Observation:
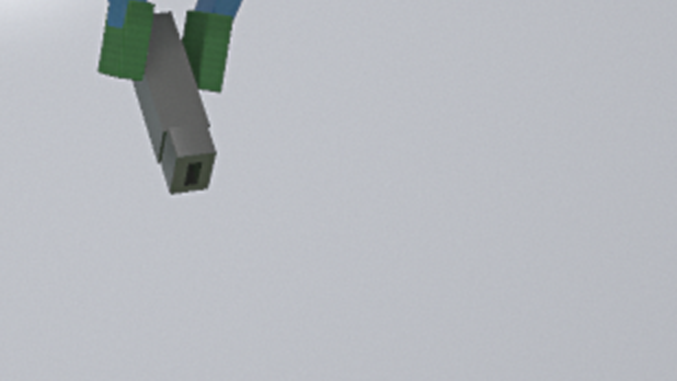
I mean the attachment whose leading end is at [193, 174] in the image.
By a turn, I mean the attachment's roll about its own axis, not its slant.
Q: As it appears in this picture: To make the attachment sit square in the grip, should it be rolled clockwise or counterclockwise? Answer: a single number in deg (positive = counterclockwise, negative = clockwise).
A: -19

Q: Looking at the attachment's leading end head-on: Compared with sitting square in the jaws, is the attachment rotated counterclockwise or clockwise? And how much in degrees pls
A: 19 deg counterclockwise

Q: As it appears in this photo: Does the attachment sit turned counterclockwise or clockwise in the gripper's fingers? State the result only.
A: Counterclockwise
